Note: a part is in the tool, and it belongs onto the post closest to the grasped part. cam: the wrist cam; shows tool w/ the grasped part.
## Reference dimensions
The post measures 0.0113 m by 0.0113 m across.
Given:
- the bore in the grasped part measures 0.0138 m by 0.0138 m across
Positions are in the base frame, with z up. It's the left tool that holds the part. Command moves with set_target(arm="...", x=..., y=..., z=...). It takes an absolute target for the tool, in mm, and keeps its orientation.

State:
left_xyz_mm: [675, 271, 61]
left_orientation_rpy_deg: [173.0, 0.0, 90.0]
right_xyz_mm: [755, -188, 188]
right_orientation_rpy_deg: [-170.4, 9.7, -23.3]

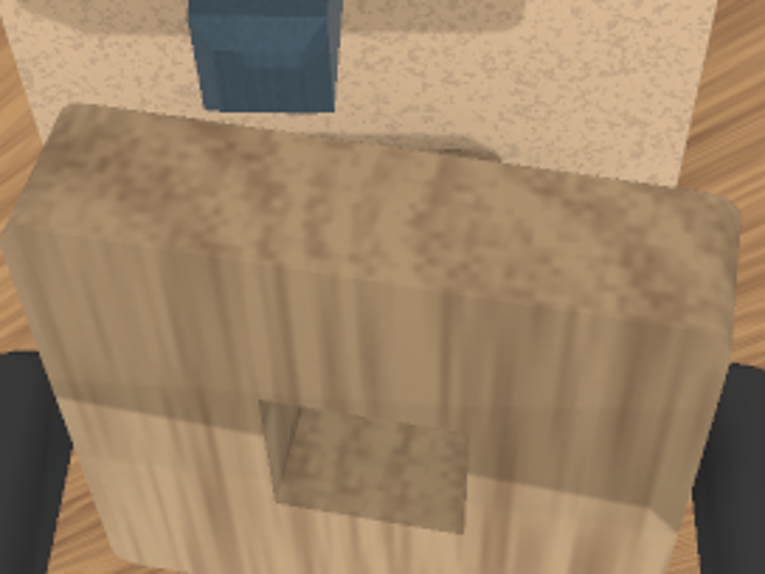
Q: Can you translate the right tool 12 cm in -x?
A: set_target(arm="right", x=635, y=-188, z=188)
